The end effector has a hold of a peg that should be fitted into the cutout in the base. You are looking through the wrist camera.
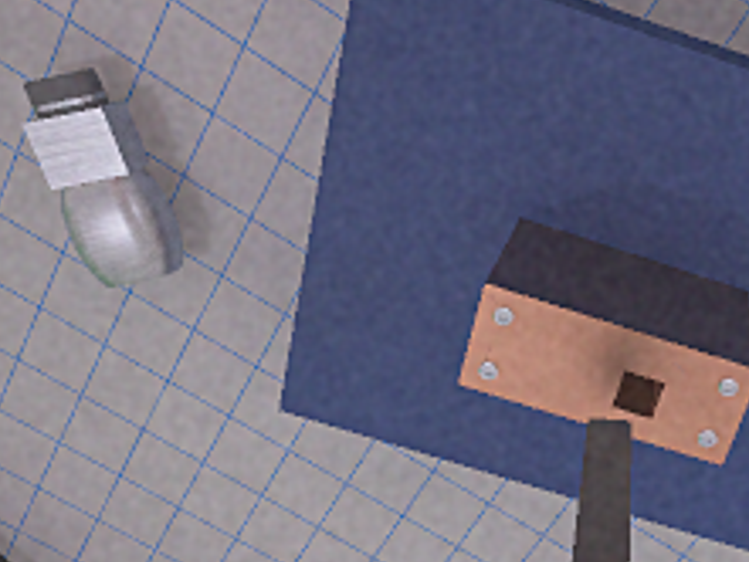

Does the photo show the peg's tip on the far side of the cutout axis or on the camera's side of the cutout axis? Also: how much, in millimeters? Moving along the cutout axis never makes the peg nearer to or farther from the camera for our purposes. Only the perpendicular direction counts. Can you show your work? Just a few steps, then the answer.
Tip at [608, 438], cutout at [638, 395]
Gap along the axis ≈ 15.1 mm
Pushed straight in, it lands at [613, 406]
Its miss has a component of 14.1 px away from the camera
Scale that way ≈ 4.17 px/mm
Offset = 14.1 / 4.17 = 3.4 mm
=> Far side, 3.4 mm
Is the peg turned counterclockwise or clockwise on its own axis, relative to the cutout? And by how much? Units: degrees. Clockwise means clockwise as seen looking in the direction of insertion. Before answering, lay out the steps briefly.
Across its tip, its midline runs from [589, 436] to [627, 439]
Matched to the cutout, that would run from [589, 432] to [626, 443]
So it's rolled about 13° counterclockwise
=> Counterclockwise, 13 deg
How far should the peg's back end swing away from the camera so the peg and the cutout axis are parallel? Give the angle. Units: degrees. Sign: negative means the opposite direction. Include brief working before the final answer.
If it were straight, the peg would be seen about 28° from end-on
It's seen about 25° from end-on
Its back end leans 28 - 25 = 3° towards the camera, so its tip points away from the camera
=> 3
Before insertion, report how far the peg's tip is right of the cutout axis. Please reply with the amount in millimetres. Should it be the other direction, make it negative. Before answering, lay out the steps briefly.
Tip at [608, 438], cutout at [638, 395]
Gap along the axis ≈ 15.1 mm
Pushed straight in, it lands at [613, 406]
Its miss has a component of 23.8 px left
Scale that way ≈ 4.62 px/mm
Offset = 23.8 / 4.62 = 5.2 mm
=> -5.2
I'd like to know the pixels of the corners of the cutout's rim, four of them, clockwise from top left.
[624, 370], [665, 383], [651, 419], [611, 406]
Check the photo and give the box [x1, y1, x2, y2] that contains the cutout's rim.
[611, 370, 665, 419]
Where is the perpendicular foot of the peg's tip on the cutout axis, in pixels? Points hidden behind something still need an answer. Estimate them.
[635, 426]
